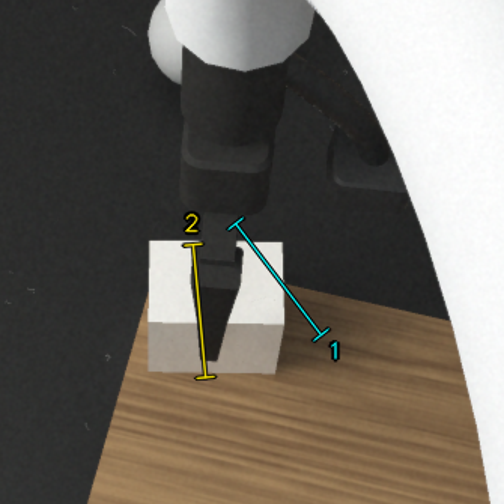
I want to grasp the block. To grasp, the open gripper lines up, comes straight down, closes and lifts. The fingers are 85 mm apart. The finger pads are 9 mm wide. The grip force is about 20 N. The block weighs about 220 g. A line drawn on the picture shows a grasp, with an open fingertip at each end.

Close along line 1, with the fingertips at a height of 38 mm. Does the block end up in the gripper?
No.
